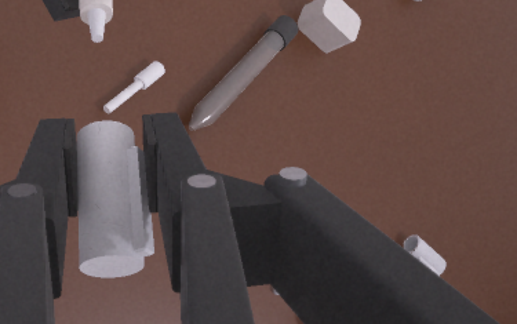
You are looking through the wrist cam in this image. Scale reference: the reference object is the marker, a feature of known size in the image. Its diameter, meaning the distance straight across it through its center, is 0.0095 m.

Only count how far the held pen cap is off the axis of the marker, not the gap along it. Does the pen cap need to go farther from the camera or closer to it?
Closer to the camera, by 2 mm.
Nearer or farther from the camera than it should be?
farther
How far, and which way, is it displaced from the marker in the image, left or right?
1 mm right
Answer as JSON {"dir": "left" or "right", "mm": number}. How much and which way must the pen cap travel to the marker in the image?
{"dir": "left", "mm": 1}
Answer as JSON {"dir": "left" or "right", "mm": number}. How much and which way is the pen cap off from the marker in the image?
{"dir": "right", "mm": 1}
